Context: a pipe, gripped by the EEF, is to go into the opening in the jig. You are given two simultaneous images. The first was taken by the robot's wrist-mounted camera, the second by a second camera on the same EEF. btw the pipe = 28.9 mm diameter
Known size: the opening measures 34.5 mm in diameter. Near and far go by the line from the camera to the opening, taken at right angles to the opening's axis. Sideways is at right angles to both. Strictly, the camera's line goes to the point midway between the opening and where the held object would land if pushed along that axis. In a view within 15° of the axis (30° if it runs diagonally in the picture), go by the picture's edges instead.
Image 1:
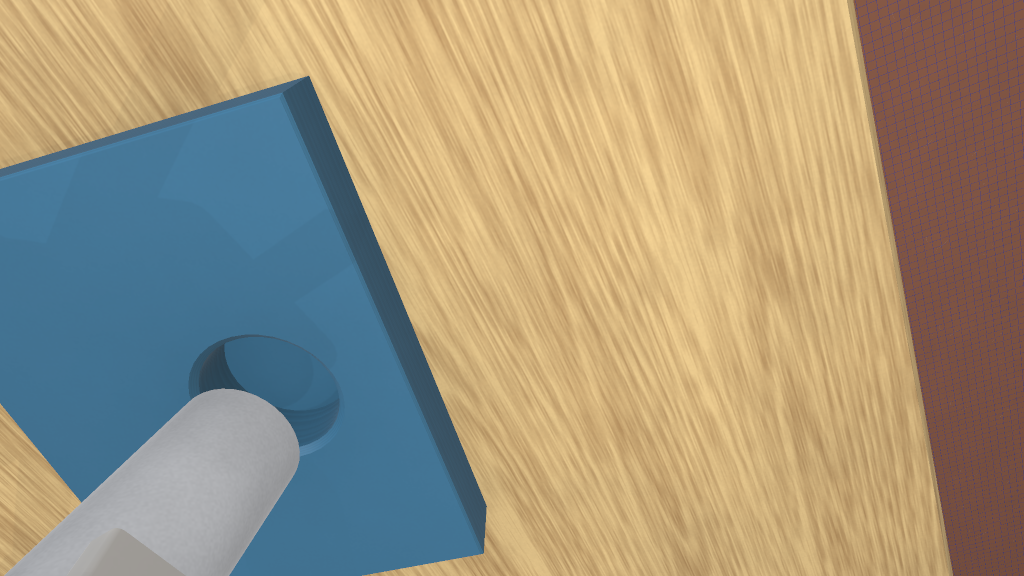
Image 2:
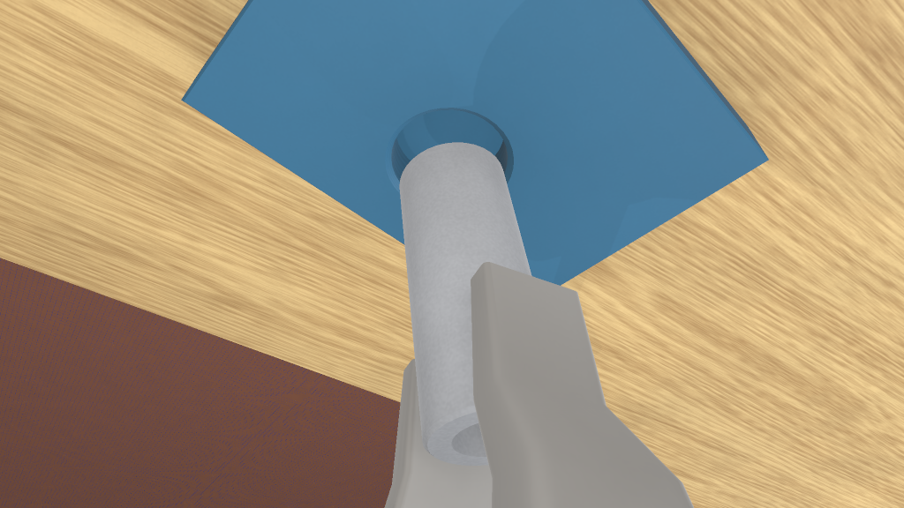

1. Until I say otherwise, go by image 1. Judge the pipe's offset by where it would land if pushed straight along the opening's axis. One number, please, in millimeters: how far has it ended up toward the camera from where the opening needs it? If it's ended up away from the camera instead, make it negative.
-3.1 mm

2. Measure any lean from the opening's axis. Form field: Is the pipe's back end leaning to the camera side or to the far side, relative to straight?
The back end leans 3.8° to the camera side.

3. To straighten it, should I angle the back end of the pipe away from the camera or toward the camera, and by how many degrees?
Away from the camera, 3.8 degrees

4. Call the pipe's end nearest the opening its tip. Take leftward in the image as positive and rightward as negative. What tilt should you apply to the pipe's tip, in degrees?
7.5°

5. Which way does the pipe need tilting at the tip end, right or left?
Left
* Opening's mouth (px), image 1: [267, 399]
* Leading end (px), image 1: [238, 444]
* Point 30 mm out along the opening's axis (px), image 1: [216, 491]
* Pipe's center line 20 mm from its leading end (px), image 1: [189, 502]
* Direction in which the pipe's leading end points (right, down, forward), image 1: [0.09, -0.36, 0.93]
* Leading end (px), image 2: [452, 184]
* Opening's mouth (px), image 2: [449, 164]
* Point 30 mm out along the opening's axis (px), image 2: [447, 234]
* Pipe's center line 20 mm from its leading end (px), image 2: [461, 237]
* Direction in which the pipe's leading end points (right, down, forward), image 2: [-0.12, -0.76, 0.64]
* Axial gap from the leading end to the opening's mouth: 13.4 mm
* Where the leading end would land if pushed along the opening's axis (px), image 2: [452, 155]
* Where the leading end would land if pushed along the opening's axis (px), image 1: [259, 406]

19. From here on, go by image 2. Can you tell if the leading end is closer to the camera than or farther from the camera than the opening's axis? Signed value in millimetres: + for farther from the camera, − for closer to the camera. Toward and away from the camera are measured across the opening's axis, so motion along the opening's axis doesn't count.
-3.1

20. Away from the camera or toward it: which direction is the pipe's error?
Toward the camera.
